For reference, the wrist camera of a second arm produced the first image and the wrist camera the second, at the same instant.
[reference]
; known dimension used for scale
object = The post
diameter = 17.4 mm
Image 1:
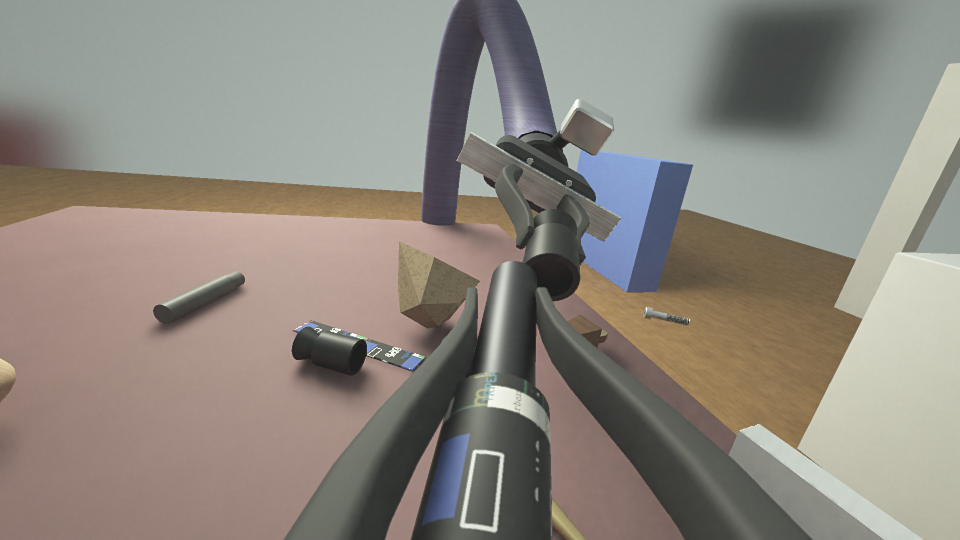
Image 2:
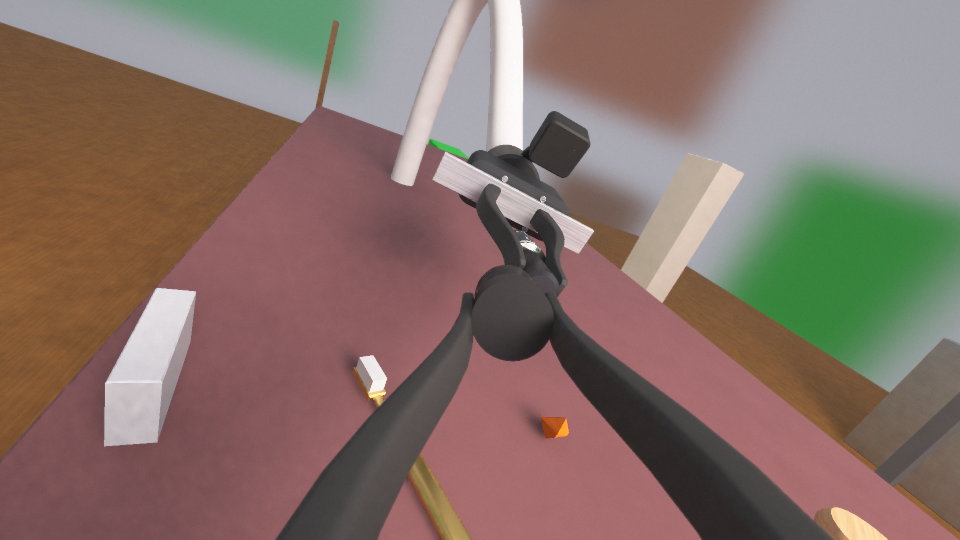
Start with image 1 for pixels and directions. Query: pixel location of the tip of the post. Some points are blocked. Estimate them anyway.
(514,278)
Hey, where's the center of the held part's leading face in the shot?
(549,278)
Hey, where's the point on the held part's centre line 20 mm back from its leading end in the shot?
(551,253)
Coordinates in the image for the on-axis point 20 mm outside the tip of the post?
(517,255)
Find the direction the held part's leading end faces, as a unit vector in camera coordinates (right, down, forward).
[-0.18, 0.55, -0.82]
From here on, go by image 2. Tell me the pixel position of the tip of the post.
(539,290)
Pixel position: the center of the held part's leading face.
(505,295)
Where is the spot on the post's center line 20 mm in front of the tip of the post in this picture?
(547,304)
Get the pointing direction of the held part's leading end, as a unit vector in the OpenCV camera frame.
[0.01, -0.10, 0.99]
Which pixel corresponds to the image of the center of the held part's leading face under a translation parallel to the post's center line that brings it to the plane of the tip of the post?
(504,288)
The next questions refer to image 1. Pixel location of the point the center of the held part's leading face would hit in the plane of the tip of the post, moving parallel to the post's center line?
(550,293)
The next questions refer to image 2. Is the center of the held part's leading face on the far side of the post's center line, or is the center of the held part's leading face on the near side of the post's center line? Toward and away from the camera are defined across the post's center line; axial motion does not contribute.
Near side
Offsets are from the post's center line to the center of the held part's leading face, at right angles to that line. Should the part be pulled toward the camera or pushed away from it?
pushed
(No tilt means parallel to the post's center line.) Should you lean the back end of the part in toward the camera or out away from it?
away
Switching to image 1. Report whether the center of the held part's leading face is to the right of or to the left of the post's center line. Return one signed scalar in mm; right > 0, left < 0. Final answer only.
+14.0
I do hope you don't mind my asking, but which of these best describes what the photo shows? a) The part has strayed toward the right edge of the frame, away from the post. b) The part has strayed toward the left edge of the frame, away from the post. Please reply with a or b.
a
